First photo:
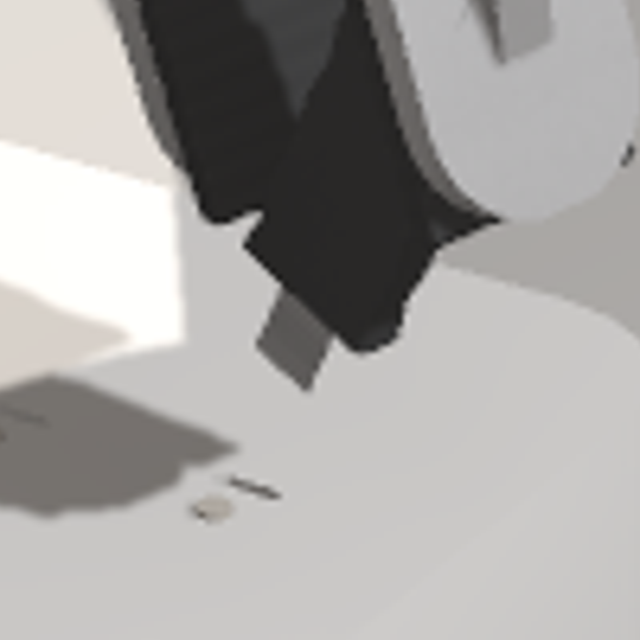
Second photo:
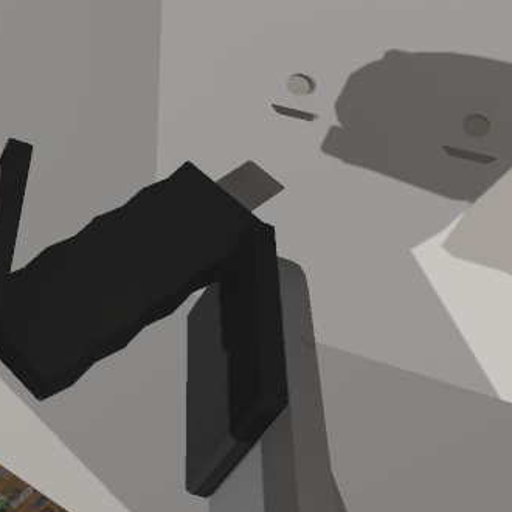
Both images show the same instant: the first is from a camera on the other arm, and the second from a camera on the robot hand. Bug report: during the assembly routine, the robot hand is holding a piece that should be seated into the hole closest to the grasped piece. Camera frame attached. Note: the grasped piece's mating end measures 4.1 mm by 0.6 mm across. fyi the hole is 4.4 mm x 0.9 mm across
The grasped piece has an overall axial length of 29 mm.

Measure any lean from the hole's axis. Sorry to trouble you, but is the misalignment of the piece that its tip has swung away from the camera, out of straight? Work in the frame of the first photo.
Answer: Yes
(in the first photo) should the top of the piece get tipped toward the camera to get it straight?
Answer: no
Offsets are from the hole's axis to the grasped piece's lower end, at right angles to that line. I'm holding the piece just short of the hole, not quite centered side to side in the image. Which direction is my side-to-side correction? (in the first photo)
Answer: Leftward.
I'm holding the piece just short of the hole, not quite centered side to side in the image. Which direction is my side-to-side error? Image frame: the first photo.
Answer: Rightward.
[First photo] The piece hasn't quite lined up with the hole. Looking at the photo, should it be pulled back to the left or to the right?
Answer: It should be pulled back to the left.
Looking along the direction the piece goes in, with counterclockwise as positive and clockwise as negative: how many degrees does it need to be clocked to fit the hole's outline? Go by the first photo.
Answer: 10°
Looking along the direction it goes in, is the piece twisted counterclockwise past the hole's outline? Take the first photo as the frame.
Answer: No.
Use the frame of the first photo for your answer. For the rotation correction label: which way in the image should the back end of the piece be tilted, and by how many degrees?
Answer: Left, 18°
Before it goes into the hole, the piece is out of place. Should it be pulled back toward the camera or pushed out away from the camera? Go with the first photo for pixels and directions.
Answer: Pulled back
